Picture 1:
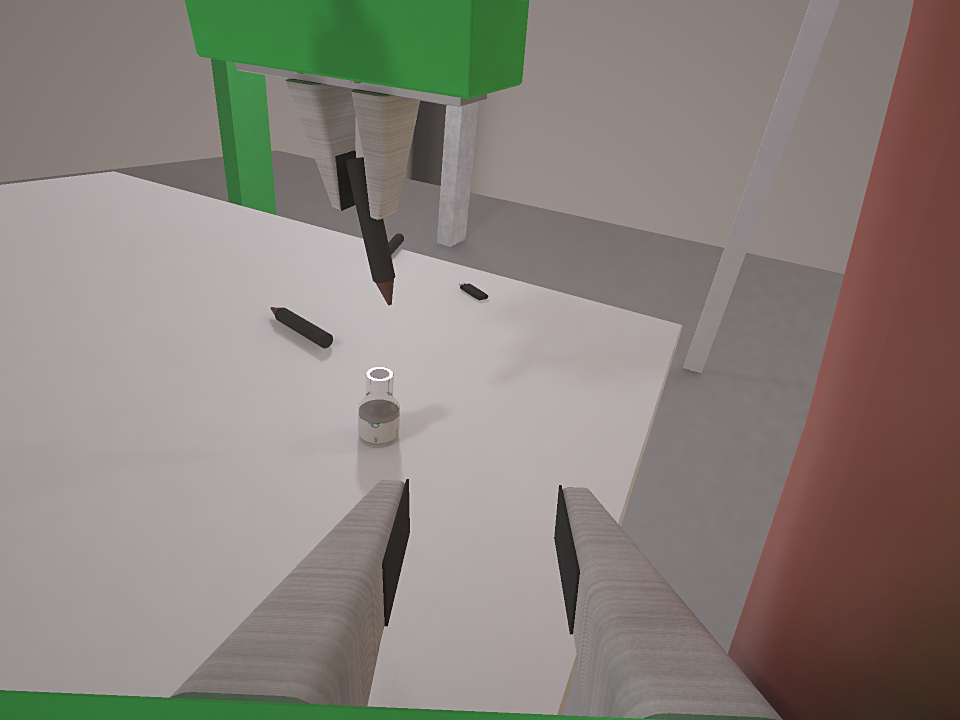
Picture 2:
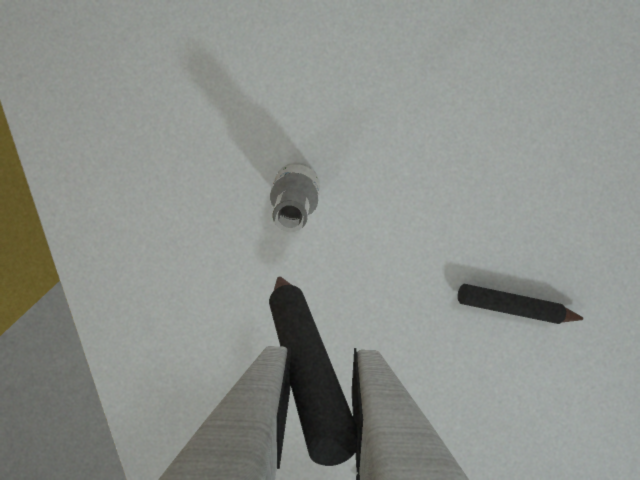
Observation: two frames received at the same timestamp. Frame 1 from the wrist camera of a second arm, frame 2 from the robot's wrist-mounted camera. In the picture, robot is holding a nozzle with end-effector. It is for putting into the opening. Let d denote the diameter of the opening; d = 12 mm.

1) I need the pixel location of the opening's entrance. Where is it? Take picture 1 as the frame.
(379, 373)

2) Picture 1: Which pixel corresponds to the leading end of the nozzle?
(389, 304)

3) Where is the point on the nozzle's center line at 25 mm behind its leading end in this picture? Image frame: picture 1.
(380, 263)

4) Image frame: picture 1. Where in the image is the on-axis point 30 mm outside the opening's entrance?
(380, 331)

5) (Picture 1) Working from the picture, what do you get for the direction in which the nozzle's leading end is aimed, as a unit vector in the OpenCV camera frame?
[0.14, 0.91, 0.38]

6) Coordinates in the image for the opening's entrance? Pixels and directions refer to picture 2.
(289, 216)

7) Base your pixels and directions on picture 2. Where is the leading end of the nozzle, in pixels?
(279, 278)

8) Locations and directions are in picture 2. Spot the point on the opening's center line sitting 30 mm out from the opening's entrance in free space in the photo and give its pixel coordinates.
(283, 244)

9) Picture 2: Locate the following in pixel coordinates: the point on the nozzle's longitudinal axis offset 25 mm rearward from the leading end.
(291, 313)

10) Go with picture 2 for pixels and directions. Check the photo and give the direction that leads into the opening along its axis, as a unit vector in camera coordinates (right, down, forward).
[0.03, -0.44, 0.90]

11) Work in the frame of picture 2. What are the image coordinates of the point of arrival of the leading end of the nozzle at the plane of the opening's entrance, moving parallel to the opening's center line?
(289, 232)

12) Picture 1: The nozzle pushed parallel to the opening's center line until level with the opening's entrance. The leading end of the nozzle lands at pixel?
(388, 368)

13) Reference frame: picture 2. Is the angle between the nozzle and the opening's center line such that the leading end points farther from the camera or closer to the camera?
farther

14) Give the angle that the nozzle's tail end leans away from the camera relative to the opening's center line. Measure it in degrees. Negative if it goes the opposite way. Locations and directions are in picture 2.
-4

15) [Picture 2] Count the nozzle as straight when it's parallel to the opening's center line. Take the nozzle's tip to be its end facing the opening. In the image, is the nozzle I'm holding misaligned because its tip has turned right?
No

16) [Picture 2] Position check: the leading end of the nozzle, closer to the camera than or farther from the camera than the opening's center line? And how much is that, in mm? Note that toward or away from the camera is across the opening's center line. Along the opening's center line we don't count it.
8.2 mm farther
